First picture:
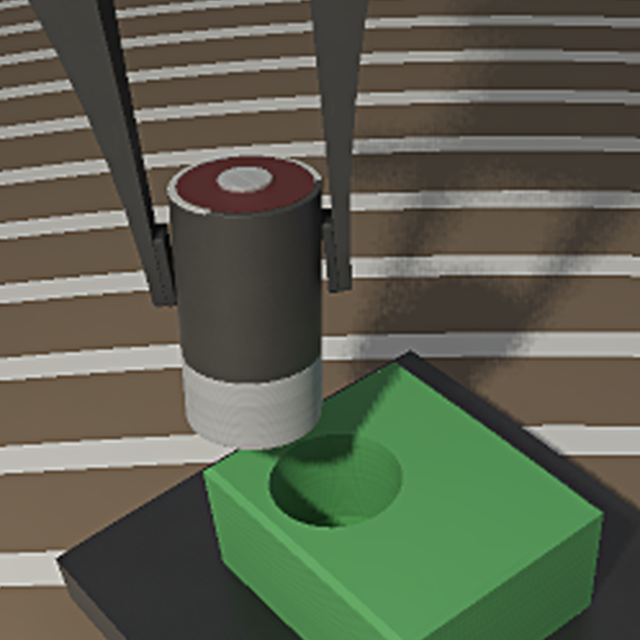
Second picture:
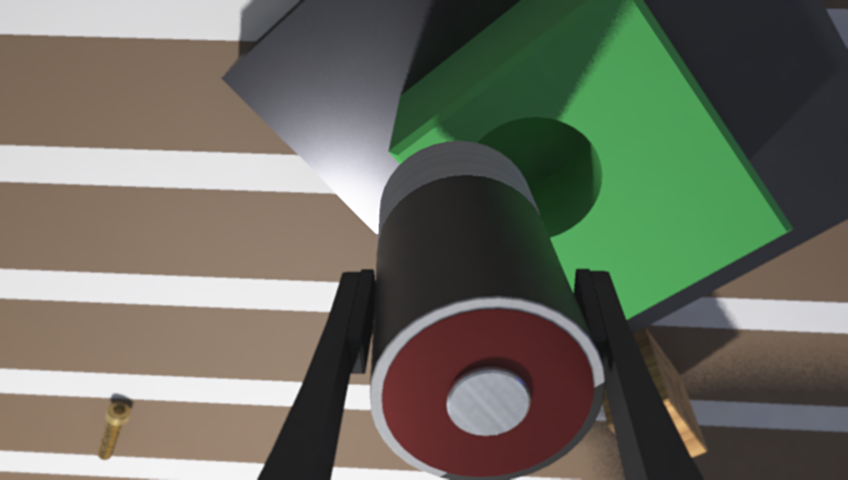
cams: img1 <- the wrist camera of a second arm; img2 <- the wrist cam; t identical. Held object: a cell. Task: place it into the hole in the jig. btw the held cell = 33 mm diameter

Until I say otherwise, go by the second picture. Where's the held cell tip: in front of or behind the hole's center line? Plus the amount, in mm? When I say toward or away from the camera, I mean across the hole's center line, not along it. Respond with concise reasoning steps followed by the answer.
The second picture: tip at (455, 212), hole at (531, 182)
The first picture: tip at (254, 410), hole at (335, 478)
Let g be the gap along the axis, d the offset away from the second picture's camera, and s the offset to the right in the second picture
s ≈ -17.7 mm
In the second picture it looks 3.7 mm out along the axis: 0.48 g + 0.87 d + 0.09 s = 3.7
In the first picture it looks 19.0 mm out along the axis: 0.72 g - 0.7 d + 0.01 s = 19.0
Solving: g = 21.2 mm, d = -5.6 mm
Final answer: In front, 5.6 mm
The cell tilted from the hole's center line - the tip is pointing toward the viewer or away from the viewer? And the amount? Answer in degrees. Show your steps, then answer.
Tip at (455, 212)
50 mm back along its center line: (479, 351)
If it were straight, that would be at (451, 375)
The difference has a component of 20.7 px toward the viewer
At about 4.84 px/mm, that's 20.7 / 4.84 = 4.3 mm
Its back end leans asin(4.3 / 50) = 5° that way, so its tip points away from the viewer
Final answer: Away, 5 degrees
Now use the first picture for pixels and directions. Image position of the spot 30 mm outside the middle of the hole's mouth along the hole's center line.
(325, 388)
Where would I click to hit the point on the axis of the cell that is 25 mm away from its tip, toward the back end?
(250, 322)
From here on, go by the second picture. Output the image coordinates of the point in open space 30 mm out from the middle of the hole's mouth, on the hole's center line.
(542, 250)
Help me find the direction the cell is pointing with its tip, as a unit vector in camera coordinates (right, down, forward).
[-0.03, -0.46, 0.89]
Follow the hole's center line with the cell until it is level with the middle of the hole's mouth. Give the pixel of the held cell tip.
(456, 167)
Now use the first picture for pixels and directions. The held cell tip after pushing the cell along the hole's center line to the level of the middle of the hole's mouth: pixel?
(264, 472)
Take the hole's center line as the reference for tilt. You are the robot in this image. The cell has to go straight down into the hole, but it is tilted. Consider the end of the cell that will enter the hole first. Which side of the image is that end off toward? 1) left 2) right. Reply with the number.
1
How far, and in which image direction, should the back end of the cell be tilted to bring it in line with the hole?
6° to the left
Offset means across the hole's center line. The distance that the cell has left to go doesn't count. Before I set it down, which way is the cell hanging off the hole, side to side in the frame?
Left
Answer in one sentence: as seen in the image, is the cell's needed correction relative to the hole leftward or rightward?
Its needed correction is rightward.
